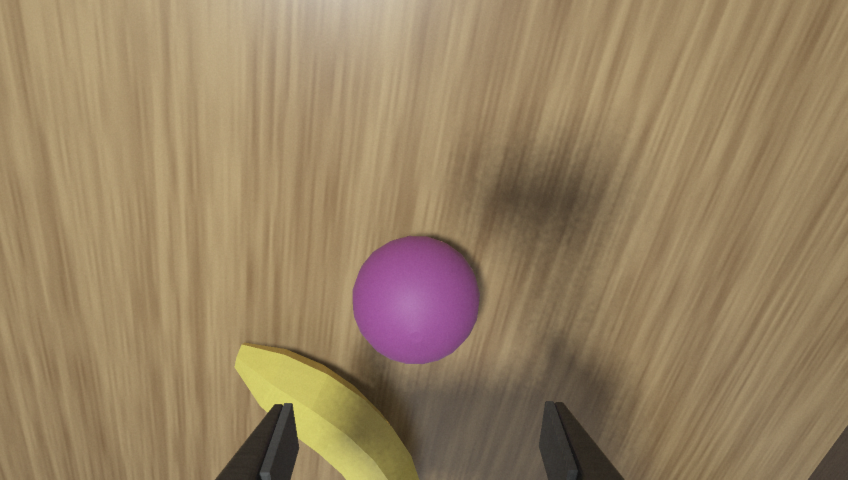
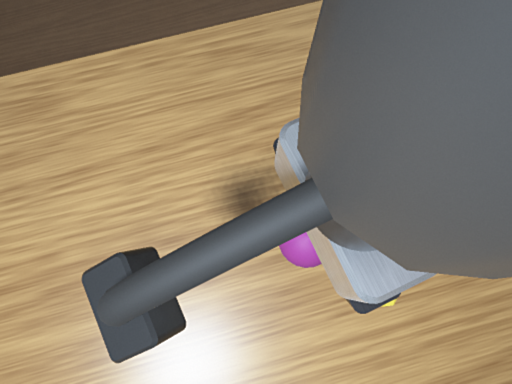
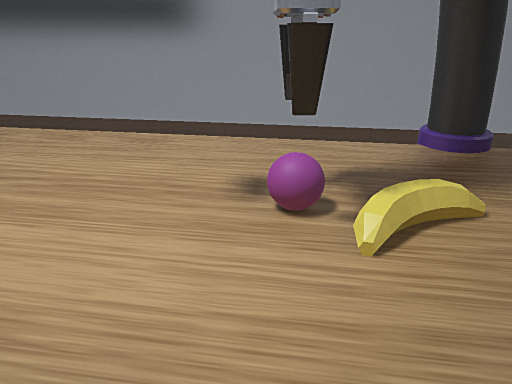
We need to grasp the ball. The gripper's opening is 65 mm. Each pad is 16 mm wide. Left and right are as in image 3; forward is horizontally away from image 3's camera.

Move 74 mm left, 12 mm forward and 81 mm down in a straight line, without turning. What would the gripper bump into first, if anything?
Nothing
